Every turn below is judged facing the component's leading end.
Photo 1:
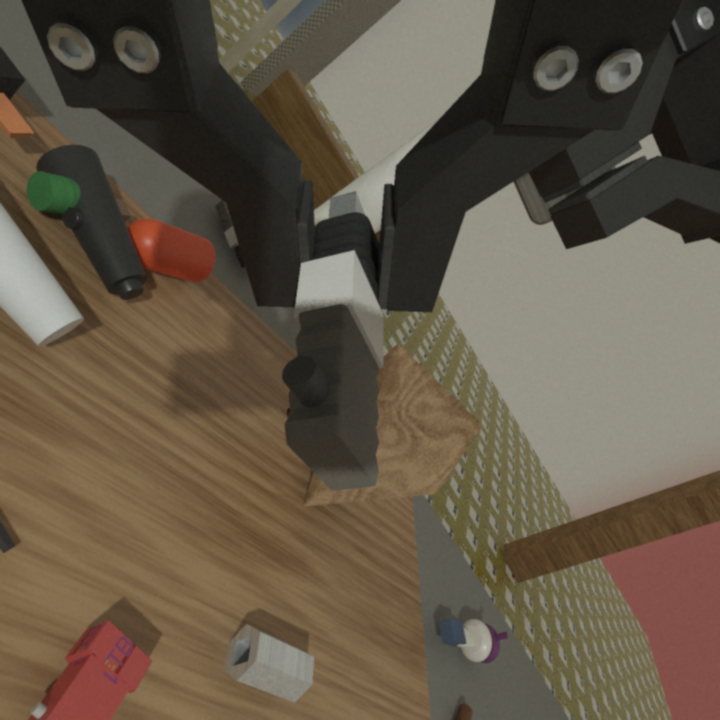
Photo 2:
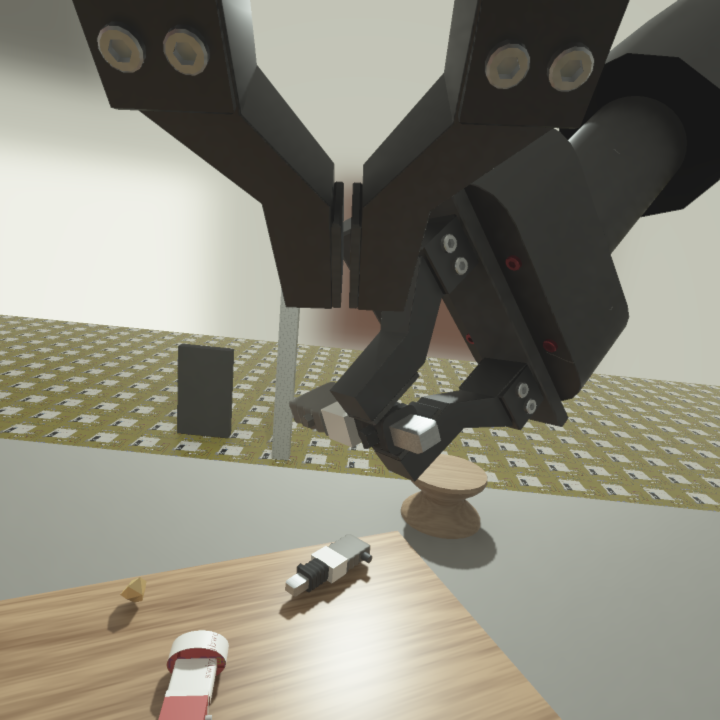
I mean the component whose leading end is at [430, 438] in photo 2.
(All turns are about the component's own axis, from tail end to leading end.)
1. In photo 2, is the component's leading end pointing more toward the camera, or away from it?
toward

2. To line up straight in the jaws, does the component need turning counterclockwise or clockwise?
counterclockwise
